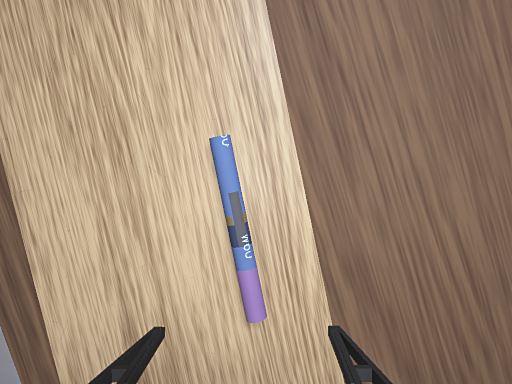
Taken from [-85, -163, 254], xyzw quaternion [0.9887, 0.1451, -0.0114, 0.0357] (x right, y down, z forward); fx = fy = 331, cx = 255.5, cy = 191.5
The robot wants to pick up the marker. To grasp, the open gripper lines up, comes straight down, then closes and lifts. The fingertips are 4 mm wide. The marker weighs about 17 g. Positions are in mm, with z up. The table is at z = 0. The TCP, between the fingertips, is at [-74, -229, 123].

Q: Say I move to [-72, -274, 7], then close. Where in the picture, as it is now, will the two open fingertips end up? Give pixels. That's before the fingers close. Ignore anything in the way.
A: [198, 313] and [285, 313]

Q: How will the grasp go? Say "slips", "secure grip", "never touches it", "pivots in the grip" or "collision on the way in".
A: secure grip
